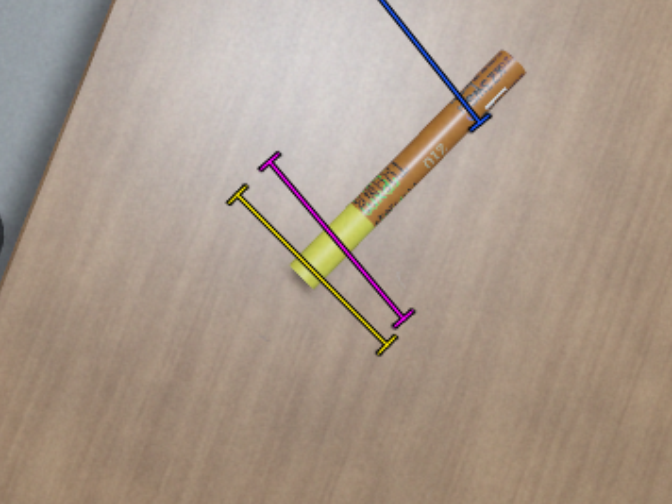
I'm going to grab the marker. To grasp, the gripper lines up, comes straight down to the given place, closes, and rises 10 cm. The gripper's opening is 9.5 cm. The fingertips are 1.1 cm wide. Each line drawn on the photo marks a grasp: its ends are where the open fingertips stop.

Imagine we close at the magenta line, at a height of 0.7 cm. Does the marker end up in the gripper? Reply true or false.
true
